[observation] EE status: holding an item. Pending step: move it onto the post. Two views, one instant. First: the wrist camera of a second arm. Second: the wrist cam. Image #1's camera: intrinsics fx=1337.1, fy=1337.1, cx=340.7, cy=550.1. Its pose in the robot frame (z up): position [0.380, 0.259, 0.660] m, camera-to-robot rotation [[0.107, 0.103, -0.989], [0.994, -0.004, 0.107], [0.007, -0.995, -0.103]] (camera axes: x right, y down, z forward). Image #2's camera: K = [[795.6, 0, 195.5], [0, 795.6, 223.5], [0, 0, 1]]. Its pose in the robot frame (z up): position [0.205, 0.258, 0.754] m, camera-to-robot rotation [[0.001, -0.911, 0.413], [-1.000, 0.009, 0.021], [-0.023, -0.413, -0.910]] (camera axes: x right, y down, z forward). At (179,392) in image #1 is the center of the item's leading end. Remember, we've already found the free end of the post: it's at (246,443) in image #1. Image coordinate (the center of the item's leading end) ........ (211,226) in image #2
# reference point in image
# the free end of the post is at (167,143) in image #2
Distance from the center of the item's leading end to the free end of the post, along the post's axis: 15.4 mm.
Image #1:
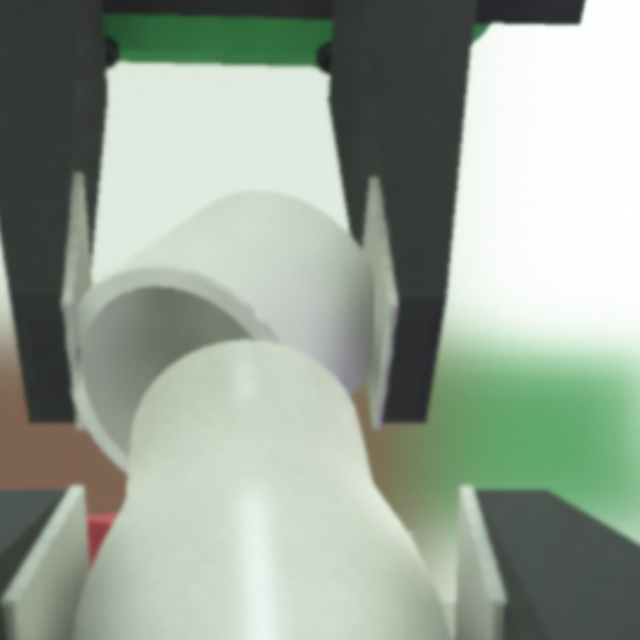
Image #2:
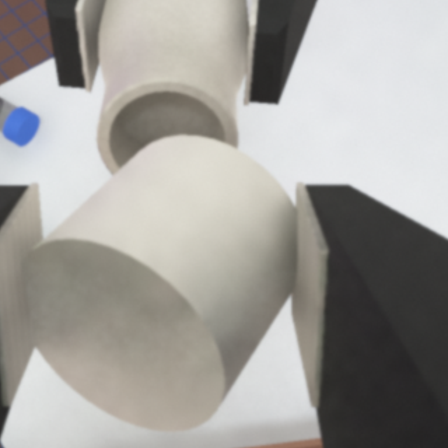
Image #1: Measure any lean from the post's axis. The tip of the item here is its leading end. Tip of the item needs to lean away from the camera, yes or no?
No
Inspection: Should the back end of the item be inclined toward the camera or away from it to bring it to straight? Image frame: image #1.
The back end should be inclined 1.5° away from the camera.
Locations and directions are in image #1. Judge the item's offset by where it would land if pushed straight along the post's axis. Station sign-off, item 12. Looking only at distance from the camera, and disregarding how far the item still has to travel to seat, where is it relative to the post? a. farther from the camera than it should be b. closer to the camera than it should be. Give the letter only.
a
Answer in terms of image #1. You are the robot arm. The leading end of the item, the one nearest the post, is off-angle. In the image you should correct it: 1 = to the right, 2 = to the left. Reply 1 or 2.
1
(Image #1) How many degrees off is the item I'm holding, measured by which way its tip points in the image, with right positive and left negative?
-27.0°
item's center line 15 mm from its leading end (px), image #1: (244,333)
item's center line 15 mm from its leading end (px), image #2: (151,297)
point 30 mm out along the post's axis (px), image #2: (156,290)
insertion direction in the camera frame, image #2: [0.01, -0.62, 0.78]
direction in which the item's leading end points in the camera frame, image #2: [0.46, -0.53, 0.71]
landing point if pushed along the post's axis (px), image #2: (210,158)
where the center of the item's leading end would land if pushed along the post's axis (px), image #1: (177,469)
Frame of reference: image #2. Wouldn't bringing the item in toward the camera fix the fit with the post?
Yes
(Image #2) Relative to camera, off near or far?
Far
